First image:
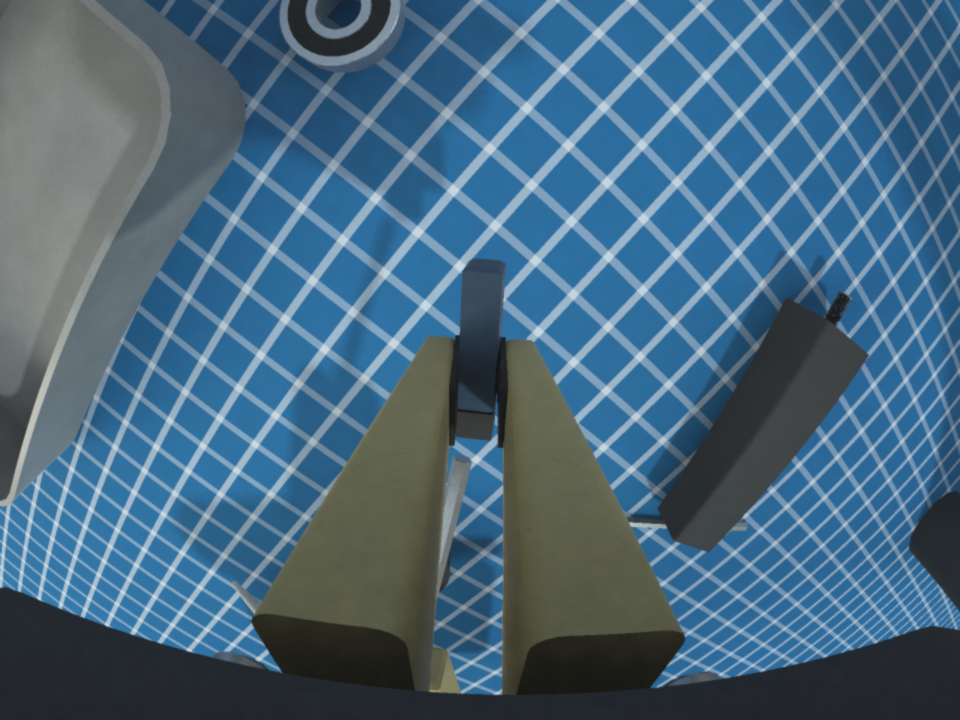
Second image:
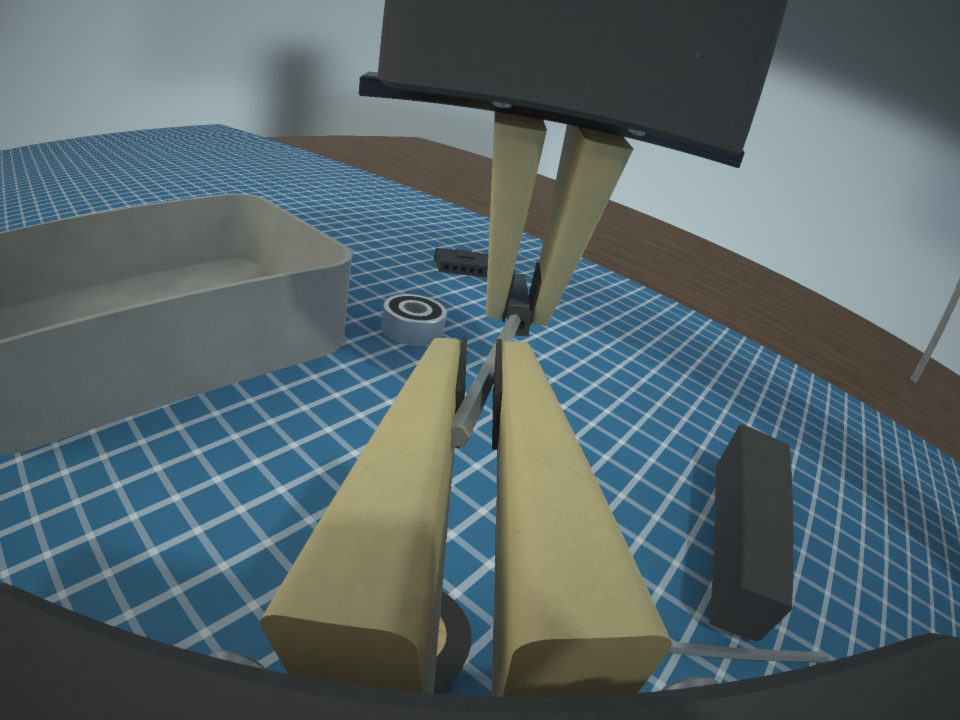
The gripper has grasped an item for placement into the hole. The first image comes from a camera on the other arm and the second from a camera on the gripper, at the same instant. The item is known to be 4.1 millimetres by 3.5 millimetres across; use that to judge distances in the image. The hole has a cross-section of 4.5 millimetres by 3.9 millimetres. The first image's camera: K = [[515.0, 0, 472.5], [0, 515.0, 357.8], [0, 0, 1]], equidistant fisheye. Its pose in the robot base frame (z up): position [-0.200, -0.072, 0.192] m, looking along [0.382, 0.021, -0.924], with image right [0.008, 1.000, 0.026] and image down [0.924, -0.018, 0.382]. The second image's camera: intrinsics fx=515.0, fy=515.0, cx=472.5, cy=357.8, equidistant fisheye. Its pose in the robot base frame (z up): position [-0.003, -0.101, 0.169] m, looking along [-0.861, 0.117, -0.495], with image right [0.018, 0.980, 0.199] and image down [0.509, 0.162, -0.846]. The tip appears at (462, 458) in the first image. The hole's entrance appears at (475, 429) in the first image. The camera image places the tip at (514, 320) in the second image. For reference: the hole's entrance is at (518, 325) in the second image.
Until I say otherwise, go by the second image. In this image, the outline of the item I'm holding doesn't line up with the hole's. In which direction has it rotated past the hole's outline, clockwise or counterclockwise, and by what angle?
Clockwise, 23°.
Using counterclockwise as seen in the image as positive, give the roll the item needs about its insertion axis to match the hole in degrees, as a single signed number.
23
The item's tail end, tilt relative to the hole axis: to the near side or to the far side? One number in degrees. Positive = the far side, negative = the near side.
-16
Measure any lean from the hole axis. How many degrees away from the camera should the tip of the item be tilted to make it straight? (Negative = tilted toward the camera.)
-16°
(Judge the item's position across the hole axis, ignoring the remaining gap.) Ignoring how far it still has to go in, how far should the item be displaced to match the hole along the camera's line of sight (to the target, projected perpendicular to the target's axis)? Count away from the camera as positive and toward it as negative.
+4.3 mm
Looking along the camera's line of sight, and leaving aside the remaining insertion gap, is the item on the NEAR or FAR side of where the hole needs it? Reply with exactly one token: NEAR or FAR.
NEAR
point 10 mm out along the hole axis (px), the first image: (473, 468)
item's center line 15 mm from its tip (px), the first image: (447, 521)
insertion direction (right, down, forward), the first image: [0.05, -0.91, -0.40]
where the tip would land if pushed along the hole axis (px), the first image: (463, 438)
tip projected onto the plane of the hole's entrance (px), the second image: (513, 313)
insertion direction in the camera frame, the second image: [0.04, -0.52, 0.85]
